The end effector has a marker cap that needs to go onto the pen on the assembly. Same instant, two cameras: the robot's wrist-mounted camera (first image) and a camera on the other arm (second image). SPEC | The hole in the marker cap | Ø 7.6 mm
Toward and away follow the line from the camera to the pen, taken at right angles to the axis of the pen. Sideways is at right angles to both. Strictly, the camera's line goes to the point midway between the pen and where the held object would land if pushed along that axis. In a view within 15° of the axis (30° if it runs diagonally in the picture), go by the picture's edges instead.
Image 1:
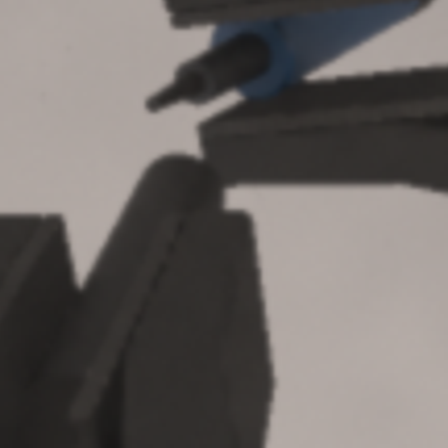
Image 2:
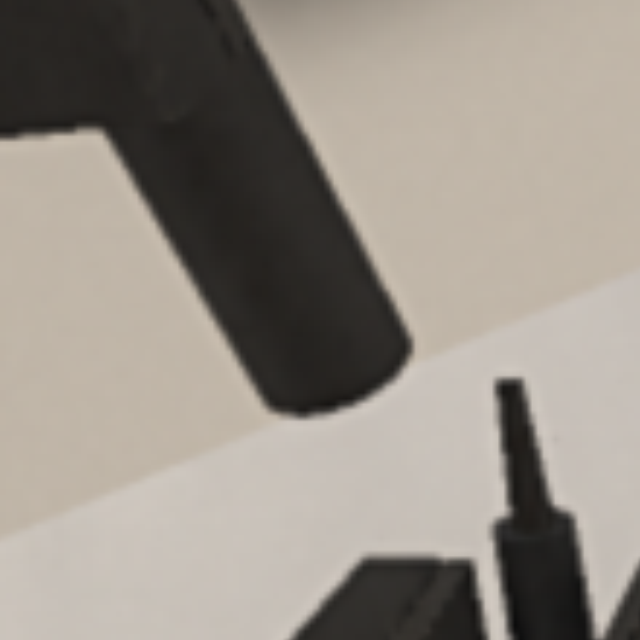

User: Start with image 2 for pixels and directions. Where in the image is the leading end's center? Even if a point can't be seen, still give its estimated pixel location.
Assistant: (339, 372)
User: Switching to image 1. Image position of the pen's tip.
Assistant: (152, 104)
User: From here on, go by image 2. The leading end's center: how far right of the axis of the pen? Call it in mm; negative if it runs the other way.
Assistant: -10.9
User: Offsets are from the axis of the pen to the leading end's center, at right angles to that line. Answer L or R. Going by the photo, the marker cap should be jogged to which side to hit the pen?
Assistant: R
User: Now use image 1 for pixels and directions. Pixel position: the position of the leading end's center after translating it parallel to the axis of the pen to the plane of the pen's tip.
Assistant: (189, 188)
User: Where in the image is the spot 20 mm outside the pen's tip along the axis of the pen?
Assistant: (63, 150)
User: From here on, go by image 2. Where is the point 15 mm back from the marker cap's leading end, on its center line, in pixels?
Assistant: (233, 182)
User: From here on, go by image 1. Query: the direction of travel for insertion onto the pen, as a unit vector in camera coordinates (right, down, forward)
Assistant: [0.24, -0.38, 0.89]
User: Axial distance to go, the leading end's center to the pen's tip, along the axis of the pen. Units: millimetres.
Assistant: 1.6 mm
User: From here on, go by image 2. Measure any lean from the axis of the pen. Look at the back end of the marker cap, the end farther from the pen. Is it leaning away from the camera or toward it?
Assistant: Toward it
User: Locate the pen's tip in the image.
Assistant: (508, 382)
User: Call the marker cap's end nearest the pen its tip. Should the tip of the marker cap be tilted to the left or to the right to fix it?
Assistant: The tip should be tilted to the left.
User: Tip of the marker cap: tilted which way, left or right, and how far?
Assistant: 14° to the right
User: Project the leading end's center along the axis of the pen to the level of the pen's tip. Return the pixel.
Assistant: (344, 394)
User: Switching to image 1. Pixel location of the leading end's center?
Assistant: (183, 192)
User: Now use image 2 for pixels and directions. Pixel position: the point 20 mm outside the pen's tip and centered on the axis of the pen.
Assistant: (459, 95)
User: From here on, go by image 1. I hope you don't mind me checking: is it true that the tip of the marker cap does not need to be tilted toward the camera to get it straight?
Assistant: No
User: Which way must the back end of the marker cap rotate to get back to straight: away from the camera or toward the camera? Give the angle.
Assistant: Away from the camera, 9°
